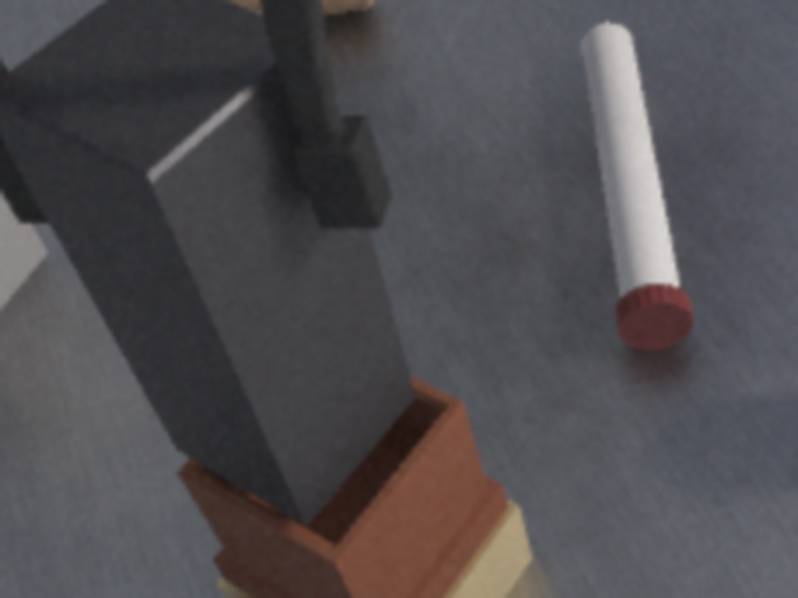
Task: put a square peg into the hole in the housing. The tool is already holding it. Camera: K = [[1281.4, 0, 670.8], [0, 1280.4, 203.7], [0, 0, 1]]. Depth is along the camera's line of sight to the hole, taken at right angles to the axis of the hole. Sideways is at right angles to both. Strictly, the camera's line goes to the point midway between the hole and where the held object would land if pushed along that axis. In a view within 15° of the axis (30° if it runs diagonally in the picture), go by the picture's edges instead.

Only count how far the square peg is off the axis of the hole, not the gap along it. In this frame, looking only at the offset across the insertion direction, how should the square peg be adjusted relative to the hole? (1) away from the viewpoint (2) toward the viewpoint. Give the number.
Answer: 2
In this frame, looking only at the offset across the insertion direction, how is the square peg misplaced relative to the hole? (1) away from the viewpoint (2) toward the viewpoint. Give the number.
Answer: 1
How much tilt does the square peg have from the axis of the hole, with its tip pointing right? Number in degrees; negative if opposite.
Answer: -1.3
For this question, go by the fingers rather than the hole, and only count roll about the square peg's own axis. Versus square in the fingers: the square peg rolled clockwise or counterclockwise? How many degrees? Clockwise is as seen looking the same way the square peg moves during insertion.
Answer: Clockwise, 25.7 degrees
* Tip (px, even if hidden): (298, 424)
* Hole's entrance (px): (322, 436)
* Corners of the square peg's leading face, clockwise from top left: (291, 336), (410, 400), (306, 523), (183, 449)
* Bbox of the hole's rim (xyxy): [199, 343, 441, 542]
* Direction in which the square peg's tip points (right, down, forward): [0.00, 0.66, 0.75]
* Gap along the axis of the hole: 3.7 mm
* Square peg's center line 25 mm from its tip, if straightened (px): (256, 333)
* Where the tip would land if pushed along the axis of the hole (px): (304, 436)
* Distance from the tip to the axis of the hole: 3.1 mm
